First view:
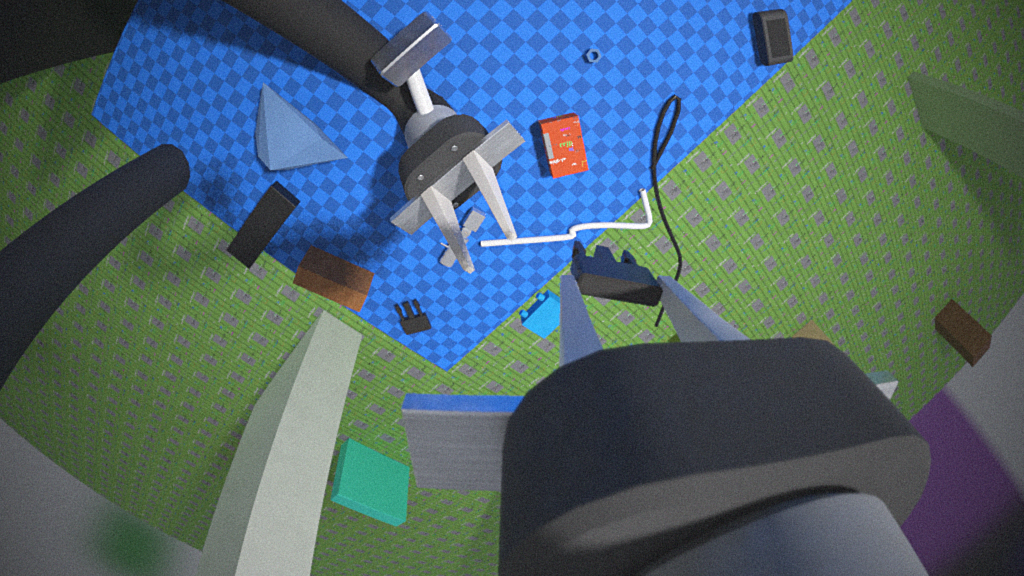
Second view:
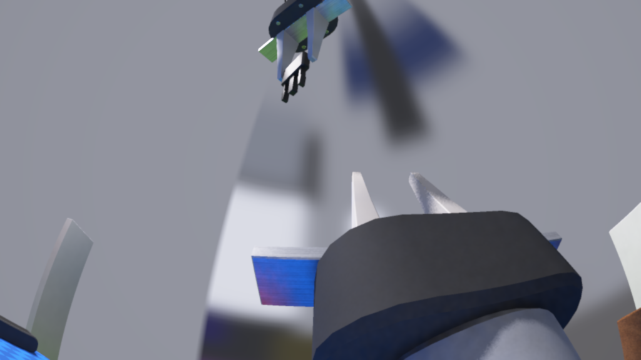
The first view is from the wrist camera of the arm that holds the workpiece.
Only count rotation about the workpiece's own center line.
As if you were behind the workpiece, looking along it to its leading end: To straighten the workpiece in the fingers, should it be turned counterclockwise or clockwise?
counterclockwise
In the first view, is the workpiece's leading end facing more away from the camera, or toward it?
away
